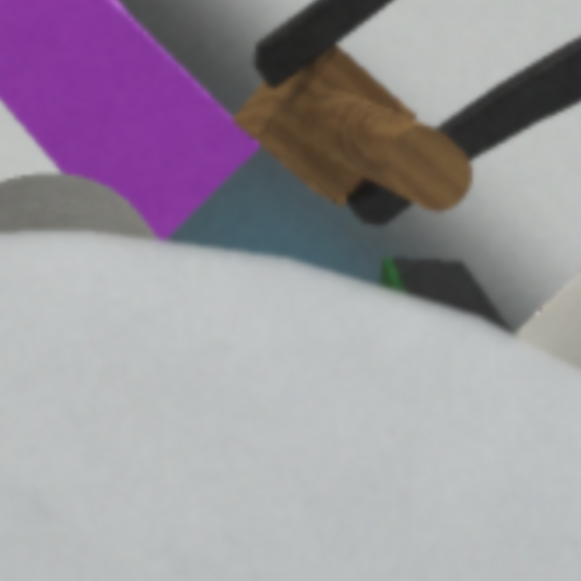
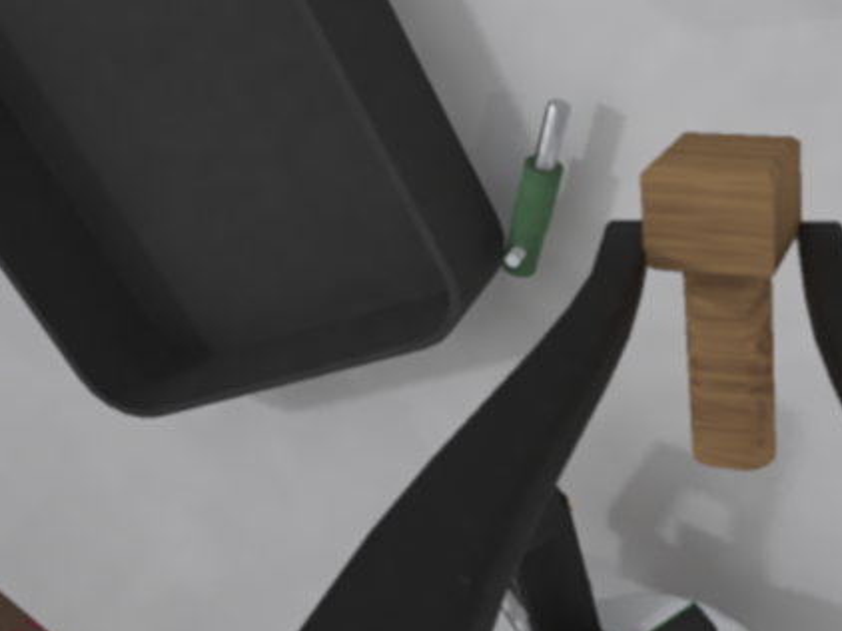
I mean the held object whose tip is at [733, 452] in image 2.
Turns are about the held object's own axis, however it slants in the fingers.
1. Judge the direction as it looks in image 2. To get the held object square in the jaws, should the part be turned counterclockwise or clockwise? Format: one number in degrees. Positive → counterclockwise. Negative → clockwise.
15
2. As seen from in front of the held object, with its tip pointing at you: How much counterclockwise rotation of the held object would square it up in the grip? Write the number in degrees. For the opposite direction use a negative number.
-15
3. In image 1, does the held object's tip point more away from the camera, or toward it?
toward
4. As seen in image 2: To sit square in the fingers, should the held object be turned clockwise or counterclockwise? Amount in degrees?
15° counterclockwise
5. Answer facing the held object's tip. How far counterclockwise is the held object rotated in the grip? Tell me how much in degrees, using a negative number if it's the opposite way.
15
